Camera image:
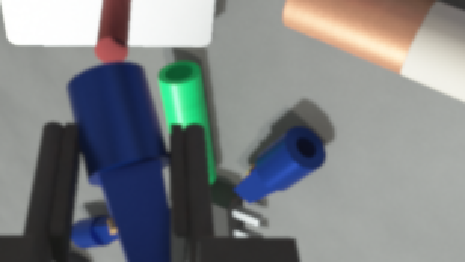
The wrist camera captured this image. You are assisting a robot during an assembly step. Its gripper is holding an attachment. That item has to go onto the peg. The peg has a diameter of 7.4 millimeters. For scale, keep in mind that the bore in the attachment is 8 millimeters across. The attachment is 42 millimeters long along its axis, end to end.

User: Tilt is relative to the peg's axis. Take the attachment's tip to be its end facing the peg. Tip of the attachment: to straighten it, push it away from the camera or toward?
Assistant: Away

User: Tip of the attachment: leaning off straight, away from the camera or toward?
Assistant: Toward

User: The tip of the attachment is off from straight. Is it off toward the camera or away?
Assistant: toward

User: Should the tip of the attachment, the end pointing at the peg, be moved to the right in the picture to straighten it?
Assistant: Yes

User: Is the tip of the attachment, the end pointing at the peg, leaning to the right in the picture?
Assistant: No

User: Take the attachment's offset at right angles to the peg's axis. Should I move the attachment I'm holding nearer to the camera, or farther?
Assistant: I should move it farther.

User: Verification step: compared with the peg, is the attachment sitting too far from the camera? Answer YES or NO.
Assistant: NO

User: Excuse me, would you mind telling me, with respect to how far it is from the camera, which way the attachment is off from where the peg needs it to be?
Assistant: Too near the camera
